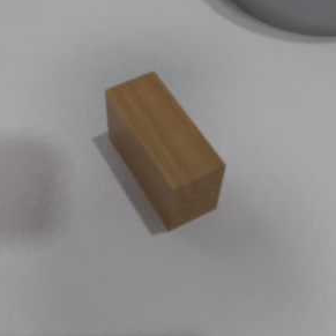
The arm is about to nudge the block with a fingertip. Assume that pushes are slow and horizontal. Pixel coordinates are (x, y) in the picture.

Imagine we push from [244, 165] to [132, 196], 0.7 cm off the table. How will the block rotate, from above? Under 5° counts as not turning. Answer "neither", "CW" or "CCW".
CW
